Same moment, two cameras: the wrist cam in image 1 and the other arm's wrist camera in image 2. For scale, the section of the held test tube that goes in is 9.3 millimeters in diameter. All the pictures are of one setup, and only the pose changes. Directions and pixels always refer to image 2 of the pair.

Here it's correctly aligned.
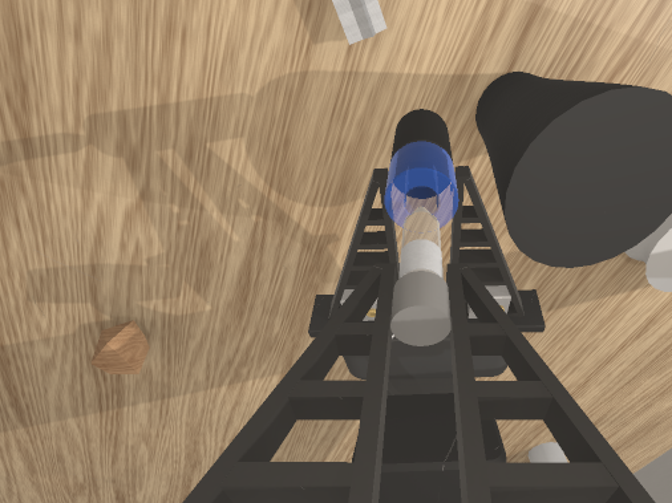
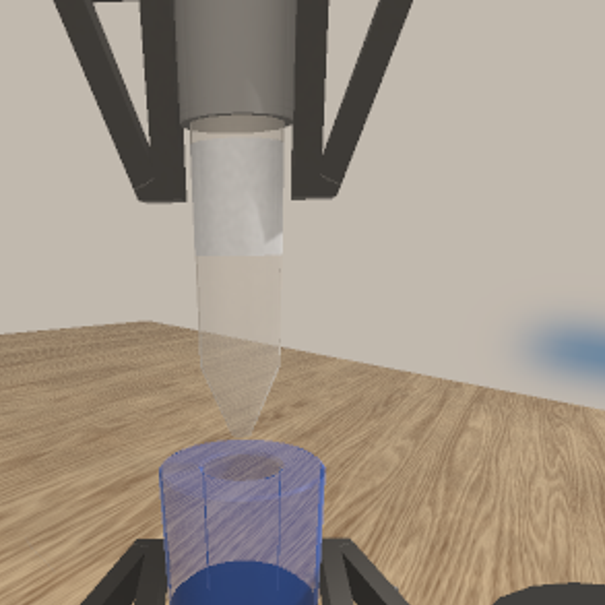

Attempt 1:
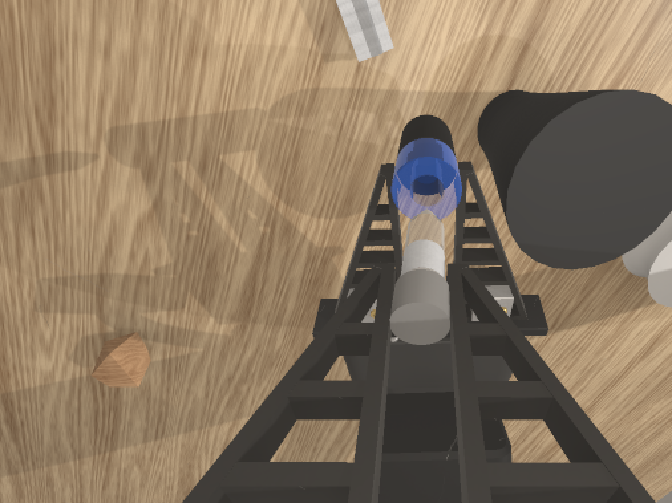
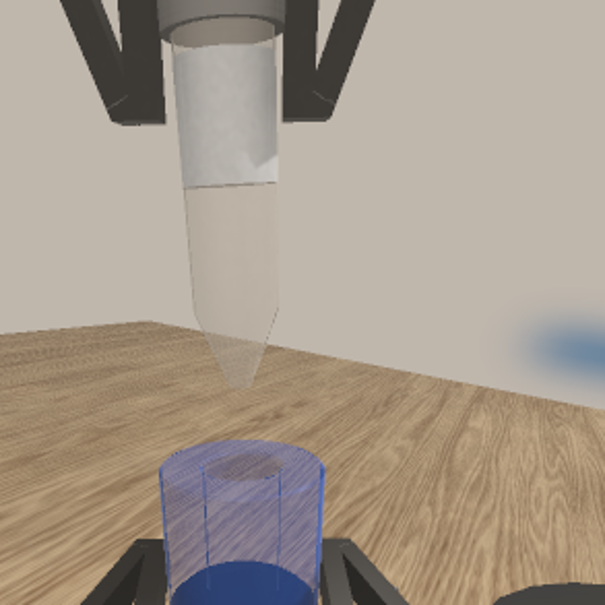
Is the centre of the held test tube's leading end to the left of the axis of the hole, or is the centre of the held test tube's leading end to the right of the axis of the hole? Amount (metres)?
0.000 m

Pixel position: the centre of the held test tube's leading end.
(240, 386)

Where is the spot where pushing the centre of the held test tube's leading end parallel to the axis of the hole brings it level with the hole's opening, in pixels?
(241, 469)

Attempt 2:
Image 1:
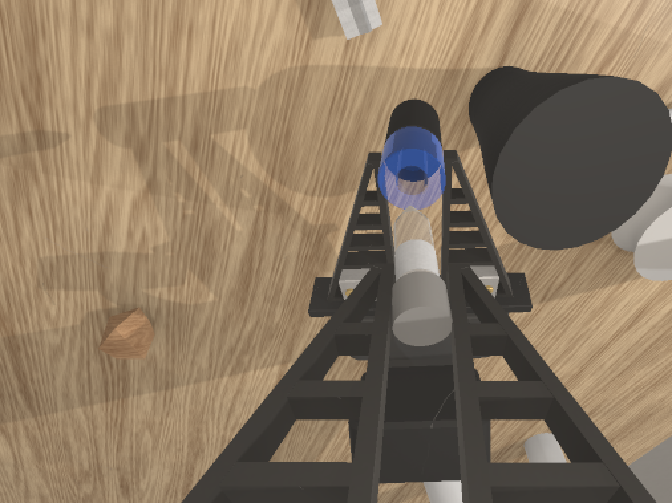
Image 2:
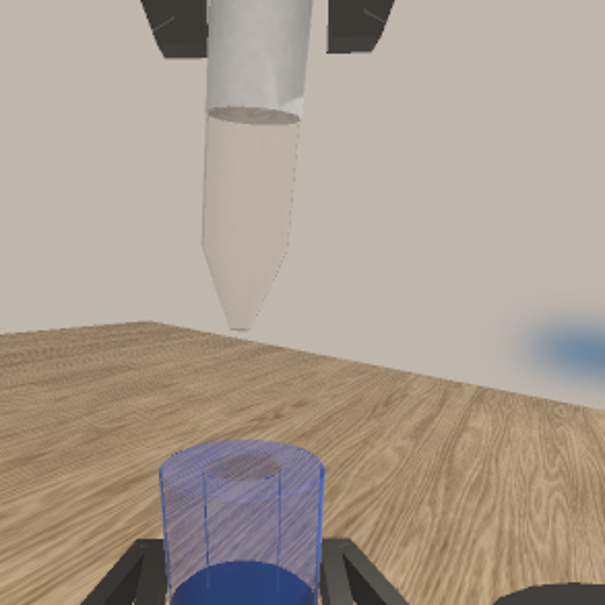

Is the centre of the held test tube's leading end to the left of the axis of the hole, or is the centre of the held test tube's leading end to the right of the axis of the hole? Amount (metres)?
0.000 m

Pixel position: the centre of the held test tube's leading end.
(239, 329)

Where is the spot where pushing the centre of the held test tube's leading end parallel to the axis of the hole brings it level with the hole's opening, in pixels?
(241, 464)

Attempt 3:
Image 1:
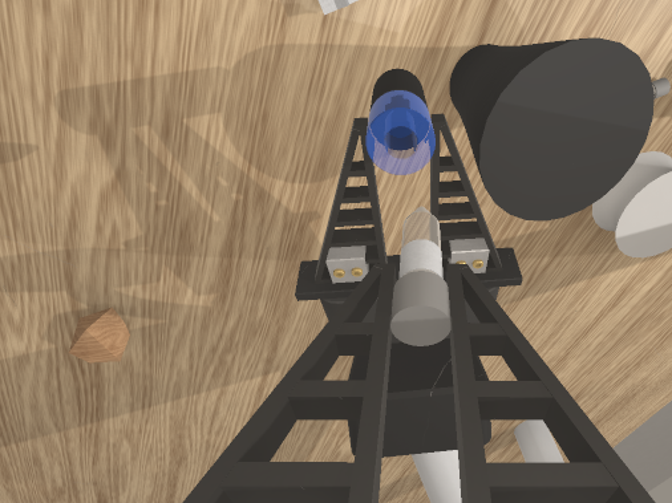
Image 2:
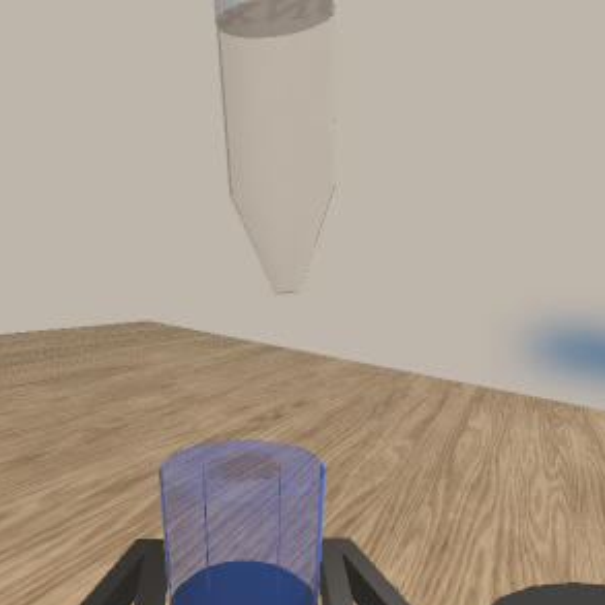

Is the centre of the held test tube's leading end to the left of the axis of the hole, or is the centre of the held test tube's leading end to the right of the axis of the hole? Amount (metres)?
right, 0.005 m

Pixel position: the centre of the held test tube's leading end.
(287, 292)

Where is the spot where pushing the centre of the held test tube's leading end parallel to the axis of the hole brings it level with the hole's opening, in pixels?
(283, 498)
